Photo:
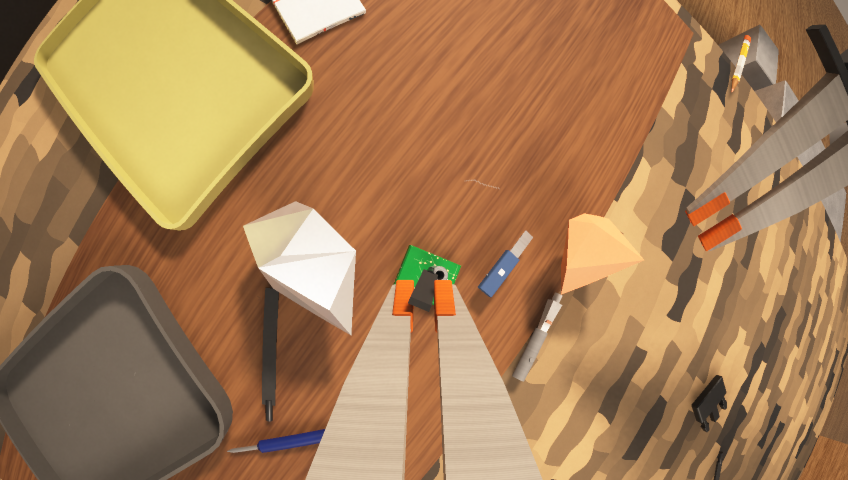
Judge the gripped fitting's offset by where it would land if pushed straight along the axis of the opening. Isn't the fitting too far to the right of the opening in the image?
No
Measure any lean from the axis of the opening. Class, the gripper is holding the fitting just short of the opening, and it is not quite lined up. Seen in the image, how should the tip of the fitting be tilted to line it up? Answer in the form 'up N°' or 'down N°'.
down 5°
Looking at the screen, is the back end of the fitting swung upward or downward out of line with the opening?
downward
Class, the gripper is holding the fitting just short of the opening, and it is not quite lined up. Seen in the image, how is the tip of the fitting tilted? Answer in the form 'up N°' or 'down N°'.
up 5°
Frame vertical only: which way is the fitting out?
Toward the top
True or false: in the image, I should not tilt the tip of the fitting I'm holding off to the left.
False
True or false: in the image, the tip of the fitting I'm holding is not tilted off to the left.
True
